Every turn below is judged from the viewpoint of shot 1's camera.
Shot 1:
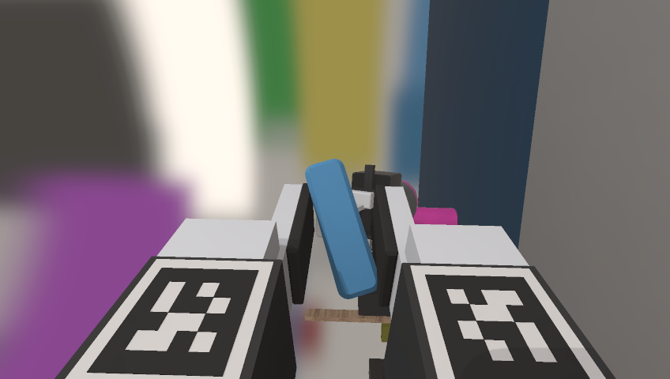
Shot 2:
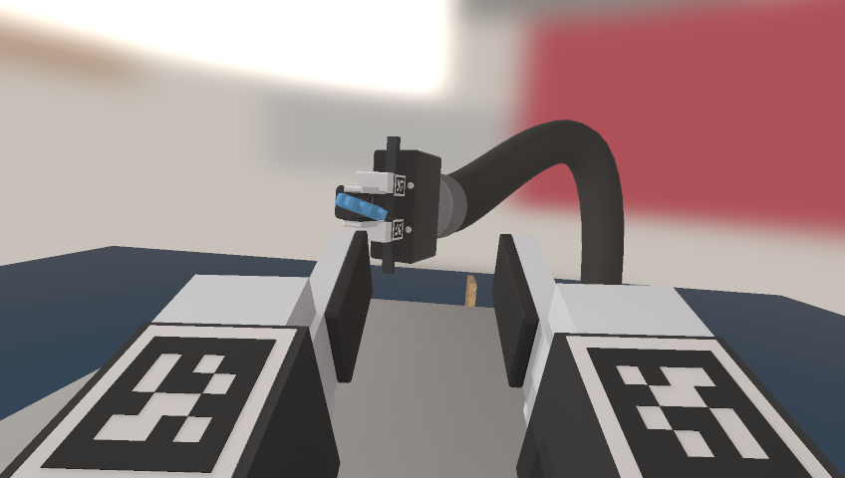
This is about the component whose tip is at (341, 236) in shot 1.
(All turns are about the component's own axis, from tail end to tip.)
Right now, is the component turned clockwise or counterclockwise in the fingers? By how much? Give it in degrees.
counterclockwise, 18°
